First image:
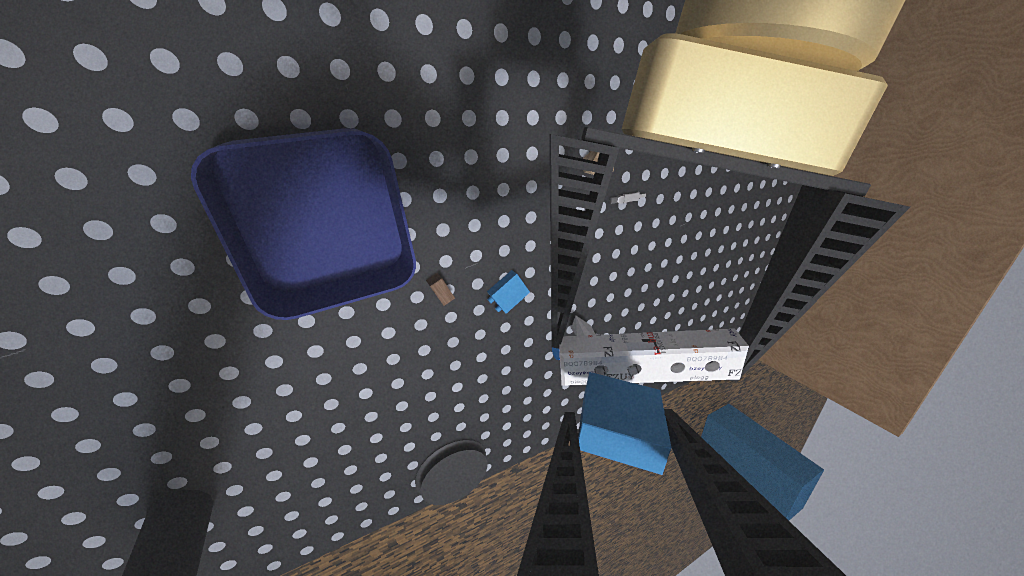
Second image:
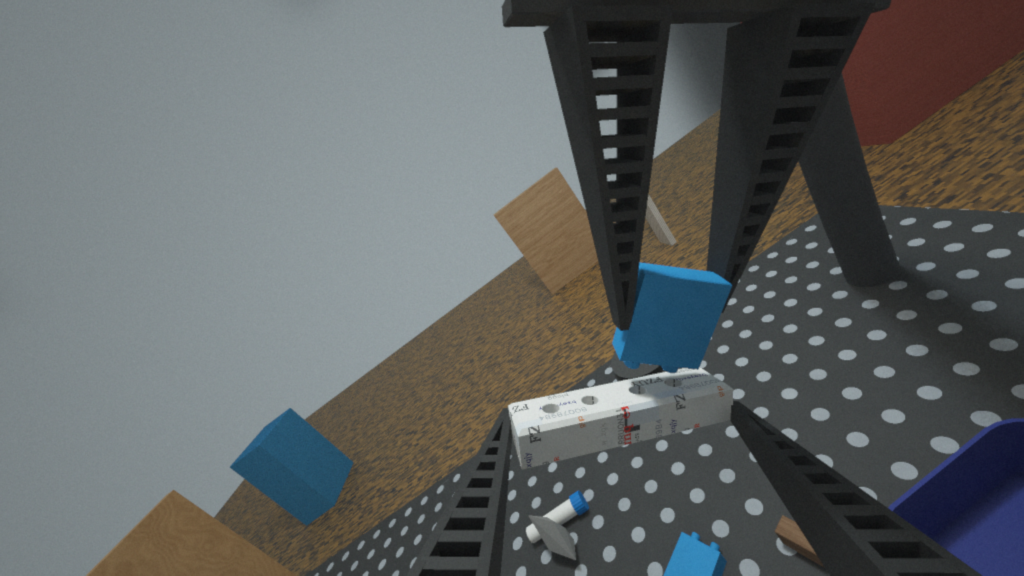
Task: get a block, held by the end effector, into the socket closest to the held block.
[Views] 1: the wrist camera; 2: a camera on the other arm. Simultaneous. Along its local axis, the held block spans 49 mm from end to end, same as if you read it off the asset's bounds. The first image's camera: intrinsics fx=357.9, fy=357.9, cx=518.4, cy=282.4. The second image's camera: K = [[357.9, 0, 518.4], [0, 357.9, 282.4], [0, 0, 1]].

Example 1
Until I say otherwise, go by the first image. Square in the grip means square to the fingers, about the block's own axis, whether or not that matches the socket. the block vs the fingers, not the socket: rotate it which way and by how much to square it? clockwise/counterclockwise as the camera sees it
counterclockwise, 13°
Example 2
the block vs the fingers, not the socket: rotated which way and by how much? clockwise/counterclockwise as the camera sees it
clockwise, 13°
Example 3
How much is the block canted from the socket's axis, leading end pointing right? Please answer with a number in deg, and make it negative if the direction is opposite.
+8
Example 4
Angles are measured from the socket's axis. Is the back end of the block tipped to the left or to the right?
left
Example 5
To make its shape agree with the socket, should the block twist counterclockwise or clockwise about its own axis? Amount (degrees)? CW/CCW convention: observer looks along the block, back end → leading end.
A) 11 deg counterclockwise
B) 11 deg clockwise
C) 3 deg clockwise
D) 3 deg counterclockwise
A
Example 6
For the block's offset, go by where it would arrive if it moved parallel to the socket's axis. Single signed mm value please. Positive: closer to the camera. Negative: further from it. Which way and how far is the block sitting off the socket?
-3.6
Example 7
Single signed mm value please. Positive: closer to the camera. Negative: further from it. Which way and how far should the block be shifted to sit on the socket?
3.6
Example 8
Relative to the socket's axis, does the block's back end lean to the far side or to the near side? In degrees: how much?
15 deg to the near side
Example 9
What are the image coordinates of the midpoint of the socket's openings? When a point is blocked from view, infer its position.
x=617, y=370
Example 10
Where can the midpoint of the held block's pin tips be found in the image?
x=620, y=385
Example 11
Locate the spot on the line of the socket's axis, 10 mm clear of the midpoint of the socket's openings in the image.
x=621, y=383
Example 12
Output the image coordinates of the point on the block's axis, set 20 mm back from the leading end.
x=621, y=407
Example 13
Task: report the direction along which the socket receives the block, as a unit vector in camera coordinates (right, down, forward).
[0.04, -0.48, 0.88]
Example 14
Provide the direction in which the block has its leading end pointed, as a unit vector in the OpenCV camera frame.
[0.25, -0.29, 0.92]
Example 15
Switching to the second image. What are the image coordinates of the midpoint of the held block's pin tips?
x=650, y=367
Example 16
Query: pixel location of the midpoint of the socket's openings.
x=655, y=386
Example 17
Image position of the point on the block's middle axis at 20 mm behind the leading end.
x=662, y=331
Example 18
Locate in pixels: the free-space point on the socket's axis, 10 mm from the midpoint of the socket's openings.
x=655, y=366
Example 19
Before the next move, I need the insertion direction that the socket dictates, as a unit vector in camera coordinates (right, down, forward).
[0.10, 0.97, 0.22]
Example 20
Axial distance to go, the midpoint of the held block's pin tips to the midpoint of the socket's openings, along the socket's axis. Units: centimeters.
0.80 cm
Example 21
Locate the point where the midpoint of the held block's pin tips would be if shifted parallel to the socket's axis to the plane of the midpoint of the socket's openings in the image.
x=650, y=382
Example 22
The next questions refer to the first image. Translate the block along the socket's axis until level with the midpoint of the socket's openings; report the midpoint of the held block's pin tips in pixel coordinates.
x=617, y=375
